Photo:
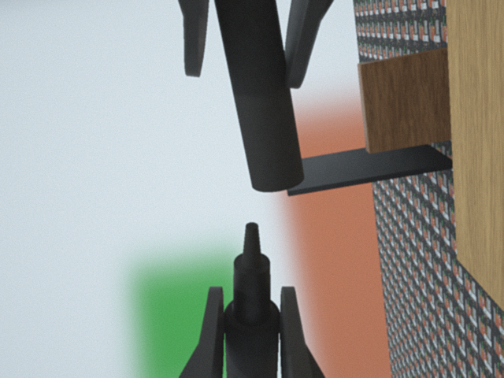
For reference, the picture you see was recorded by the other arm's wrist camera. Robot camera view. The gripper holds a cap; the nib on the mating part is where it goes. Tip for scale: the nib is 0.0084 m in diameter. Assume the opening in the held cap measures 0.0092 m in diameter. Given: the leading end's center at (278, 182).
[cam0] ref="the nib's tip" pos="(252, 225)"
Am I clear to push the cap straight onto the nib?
No. Swing the cap's back end 11° to the right and 10° toward the viewer, pivoting on its leading end. Move the cap 5.2 mm to the left and 11.2 mm toward the viewer. Then guide it straight on.
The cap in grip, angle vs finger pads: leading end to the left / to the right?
right
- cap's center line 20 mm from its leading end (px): (261, 88)
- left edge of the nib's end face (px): (245, 225)
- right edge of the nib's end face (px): (258, 225)
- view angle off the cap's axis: 70°
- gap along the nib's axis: 3.3 mm
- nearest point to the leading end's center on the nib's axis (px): (252, 211)
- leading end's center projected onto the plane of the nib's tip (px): (277, 196)
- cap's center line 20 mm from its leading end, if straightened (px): (281, 91)
